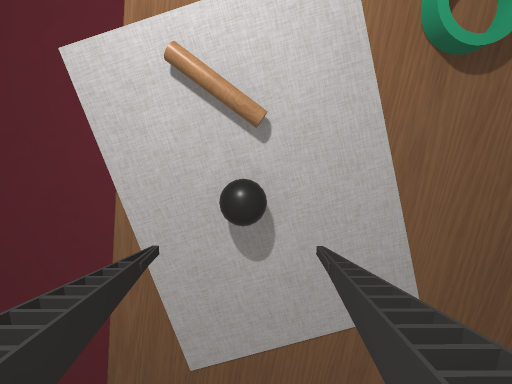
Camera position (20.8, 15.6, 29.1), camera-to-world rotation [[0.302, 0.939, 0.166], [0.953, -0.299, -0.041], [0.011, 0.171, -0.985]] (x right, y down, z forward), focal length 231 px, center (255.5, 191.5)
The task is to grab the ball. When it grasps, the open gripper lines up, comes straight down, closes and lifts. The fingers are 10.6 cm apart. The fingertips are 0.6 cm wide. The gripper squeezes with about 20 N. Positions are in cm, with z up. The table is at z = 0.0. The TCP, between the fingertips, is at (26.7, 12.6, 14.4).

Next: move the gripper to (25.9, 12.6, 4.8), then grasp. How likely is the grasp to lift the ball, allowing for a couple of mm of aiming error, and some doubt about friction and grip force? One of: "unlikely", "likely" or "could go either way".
unlikely

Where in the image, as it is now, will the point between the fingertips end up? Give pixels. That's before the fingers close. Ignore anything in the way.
(241, 206)

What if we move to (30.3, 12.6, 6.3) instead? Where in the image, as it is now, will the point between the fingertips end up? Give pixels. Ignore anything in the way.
(253, 248)

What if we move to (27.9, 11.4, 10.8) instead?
(231, 249)
